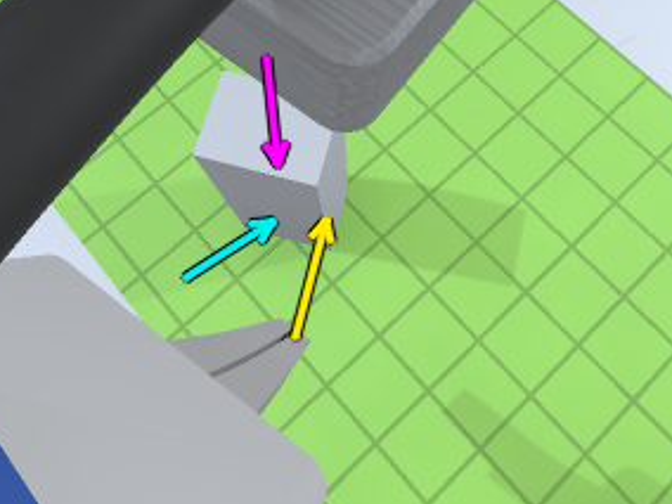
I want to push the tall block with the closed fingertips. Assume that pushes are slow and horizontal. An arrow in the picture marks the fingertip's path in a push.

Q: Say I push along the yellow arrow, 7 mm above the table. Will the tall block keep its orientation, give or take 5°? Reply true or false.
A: false

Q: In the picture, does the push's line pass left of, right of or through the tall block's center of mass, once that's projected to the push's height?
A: Right of it

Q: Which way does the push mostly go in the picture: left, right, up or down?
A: up

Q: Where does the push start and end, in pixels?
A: From (295, 336) to (326, 220)
